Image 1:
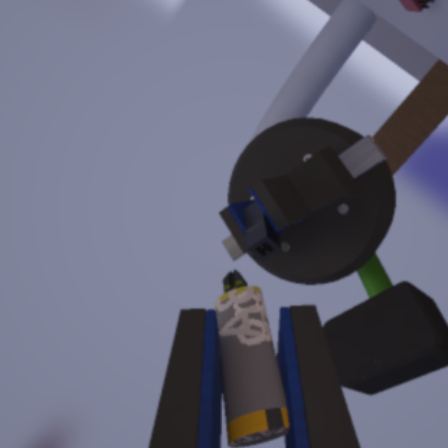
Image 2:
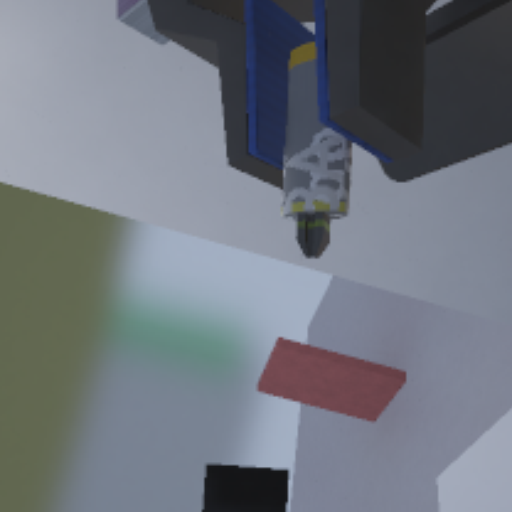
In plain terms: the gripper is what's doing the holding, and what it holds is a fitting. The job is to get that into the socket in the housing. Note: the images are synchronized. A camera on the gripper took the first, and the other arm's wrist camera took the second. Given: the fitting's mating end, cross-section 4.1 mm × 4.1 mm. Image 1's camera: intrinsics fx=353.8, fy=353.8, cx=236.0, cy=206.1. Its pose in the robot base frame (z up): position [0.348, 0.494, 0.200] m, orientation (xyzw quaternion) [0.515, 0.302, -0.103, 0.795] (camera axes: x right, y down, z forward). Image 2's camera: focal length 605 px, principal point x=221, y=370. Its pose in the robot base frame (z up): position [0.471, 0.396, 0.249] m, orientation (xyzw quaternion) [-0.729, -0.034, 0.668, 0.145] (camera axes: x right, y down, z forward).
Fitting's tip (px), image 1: x=233, y=272
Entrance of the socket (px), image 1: x=264, y=249
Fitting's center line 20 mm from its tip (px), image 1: x=247, y=361
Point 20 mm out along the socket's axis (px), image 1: x=272, y=296
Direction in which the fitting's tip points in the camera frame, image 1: [-0.13, -0.65, 0.75]
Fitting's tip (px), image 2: x=311, y=257
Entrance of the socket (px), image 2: x=249, y=466
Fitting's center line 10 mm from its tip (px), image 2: x=315, y=192
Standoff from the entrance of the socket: 32 mm
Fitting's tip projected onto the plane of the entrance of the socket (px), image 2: x=300, y=470
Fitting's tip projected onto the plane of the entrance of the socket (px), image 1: x=229, y=193
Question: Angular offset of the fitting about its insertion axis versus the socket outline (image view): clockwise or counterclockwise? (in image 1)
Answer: clockwise
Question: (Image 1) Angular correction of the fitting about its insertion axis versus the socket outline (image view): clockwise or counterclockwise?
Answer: counterclockwise
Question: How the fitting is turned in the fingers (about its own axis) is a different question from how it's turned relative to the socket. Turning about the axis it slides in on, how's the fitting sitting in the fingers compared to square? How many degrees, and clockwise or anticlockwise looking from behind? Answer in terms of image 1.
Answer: 21 degrees anticlockwise
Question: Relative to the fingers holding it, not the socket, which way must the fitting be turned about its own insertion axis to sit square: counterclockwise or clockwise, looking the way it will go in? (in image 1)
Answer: Clockwise
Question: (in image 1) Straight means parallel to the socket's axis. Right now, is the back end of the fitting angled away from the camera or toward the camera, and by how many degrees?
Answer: Away from the camera, 6 degrees
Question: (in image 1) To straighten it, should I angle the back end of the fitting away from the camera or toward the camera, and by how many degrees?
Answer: Toward the camera, 6 degrees
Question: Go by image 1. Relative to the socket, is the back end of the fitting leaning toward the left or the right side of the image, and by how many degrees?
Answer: Toward the right side, 4 degrees
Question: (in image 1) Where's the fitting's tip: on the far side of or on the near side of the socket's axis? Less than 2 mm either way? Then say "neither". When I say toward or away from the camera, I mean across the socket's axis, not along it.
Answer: Near side
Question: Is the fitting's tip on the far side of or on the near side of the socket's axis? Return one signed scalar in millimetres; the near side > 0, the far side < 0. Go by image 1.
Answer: +24
